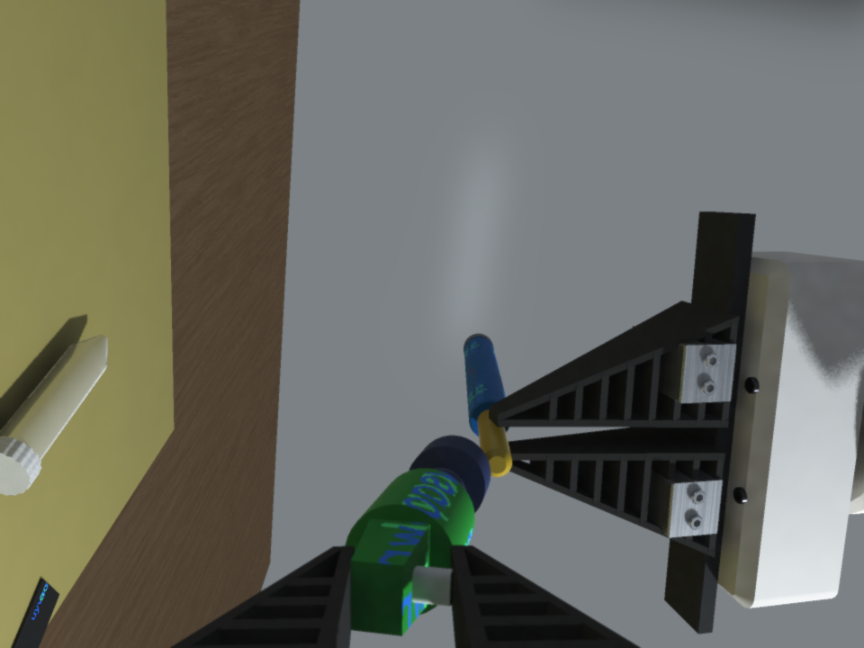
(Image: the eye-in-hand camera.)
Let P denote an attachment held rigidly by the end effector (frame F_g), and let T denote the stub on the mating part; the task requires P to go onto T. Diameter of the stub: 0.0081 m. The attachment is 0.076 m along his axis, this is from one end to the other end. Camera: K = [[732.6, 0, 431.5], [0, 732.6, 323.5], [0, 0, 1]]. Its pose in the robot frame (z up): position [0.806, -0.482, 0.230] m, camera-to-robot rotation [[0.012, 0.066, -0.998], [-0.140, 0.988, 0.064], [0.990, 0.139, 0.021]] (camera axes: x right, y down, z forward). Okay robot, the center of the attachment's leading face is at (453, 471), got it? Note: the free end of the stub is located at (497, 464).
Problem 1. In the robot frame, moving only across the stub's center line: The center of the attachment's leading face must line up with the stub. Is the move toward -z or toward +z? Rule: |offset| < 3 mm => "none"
+z
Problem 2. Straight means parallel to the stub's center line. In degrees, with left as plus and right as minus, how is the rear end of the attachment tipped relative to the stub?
+9°
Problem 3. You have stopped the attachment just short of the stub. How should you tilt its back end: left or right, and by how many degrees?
Right, 9°
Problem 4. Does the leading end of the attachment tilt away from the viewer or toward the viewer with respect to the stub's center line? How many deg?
away, 7°
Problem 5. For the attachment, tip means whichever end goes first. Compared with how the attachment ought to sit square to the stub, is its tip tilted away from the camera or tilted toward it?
Away from the camera
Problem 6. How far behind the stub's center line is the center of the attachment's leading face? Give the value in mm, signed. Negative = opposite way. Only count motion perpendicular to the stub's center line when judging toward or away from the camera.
+0.2
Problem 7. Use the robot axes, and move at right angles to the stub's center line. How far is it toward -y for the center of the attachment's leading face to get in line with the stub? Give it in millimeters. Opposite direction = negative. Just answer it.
+2.8
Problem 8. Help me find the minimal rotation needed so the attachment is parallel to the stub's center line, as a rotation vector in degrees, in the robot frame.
[1, -10, 5]
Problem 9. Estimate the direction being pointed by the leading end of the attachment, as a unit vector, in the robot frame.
[-0.98, -0.03, 0.20]
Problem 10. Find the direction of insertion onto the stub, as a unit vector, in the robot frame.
[-0.99, -0.12, 0.02]
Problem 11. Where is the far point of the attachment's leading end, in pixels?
(456, 508)
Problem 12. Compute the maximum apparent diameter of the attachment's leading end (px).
75 px
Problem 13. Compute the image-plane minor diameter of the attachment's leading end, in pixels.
71 px
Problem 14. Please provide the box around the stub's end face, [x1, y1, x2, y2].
[488, 456, 506, 473]
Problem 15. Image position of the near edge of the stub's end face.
(496, 456)
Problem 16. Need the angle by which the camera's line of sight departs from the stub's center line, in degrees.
22°
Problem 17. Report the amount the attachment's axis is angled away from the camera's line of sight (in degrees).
18°
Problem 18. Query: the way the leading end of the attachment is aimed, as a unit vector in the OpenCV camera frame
[0.19, -0.06, 0.98]
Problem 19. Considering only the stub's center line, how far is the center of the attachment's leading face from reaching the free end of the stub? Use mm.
2.0 mm
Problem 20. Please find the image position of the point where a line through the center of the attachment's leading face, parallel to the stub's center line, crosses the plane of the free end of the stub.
(453, 468)
